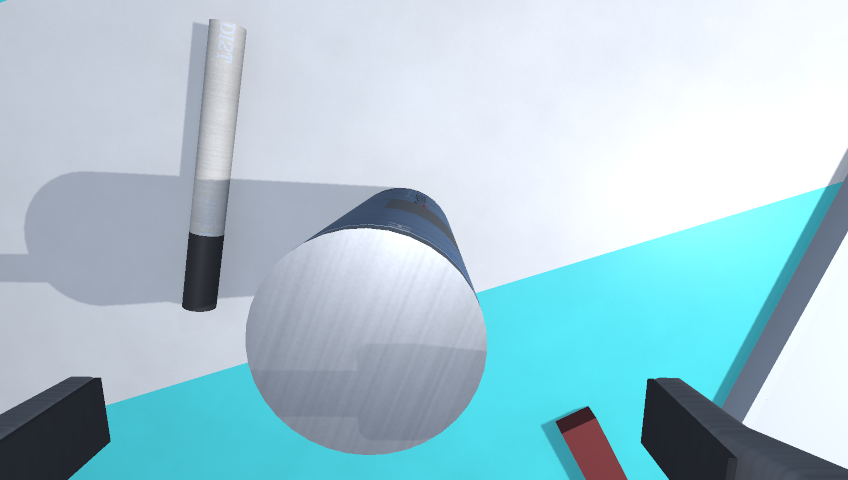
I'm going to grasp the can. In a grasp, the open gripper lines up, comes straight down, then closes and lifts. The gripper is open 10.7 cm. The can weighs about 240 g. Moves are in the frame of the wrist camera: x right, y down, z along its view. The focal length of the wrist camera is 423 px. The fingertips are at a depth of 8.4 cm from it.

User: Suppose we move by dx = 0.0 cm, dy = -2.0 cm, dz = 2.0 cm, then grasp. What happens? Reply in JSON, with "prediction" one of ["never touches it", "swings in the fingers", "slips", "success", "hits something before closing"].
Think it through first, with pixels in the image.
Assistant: Open fingertips: [168, 297] and [602, 298]
Their height above the table: 12.1 cm
Way in: clear.
The fingers overlap it by 1.3 cm from their tips.
Width at the pads: 5.2 cm
Once gripped, the pads press on it head-on.
Weight: about 240 g
Center of mass: [390, 270], 0.7 cm horizontally from the middle of where it's gripped
The pads can hold that.
Answer: {"prediction": "success"}

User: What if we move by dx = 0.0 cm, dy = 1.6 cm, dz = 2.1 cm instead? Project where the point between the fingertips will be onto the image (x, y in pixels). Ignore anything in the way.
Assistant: [385, 442]

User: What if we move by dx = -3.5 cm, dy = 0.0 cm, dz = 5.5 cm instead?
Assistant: [287, 343]

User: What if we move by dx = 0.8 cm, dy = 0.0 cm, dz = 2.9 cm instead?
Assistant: [417, 365]
